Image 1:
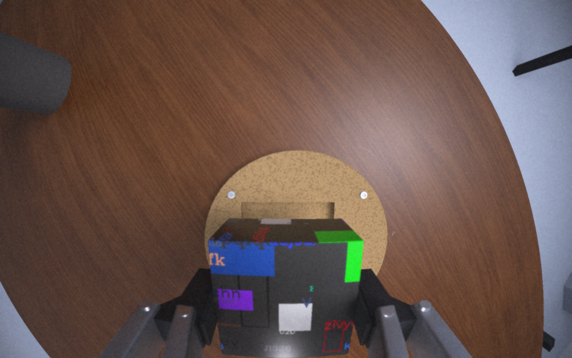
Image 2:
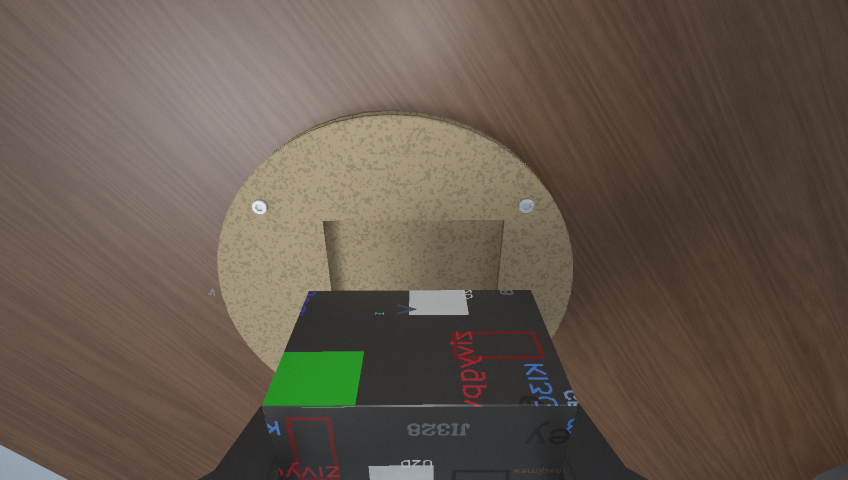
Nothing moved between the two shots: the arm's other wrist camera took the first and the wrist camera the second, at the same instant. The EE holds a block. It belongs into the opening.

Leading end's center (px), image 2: x=420, y=371
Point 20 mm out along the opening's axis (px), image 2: x=413, y=333
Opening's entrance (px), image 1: x=287, y=246
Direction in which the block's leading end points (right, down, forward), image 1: [-0.01, -0.07, 1.00]
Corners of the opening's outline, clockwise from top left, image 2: x=322, y=220, x=504, y=220, x=490, y=356, x=339, y=357
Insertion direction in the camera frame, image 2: [-0.01, -0.47, 0.88]
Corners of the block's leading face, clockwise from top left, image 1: x=228, y=217, x=341, y=218, x=334, y=312, x=235, y=312
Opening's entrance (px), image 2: x=414, y=295
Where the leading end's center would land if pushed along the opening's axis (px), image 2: x=419, y=295
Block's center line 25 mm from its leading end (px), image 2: x=420, y=457
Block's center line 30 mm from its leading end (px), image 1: x=285, y=303
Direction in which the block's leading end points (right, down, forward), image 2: [-0.01, -0.47, 0.88]
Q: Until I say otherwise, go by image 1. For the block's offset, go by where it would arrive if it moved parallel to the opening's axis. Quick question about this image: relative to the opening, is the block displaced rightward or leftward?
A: It's displaced leftward.
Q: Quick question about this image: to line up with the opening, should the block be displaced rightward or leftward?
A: It should be displaced rightward.
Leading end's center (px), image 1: x=285, y=270
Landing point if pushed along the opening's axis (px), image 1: x=284, y=246
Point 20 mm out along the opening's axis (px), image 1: x=288, y=259
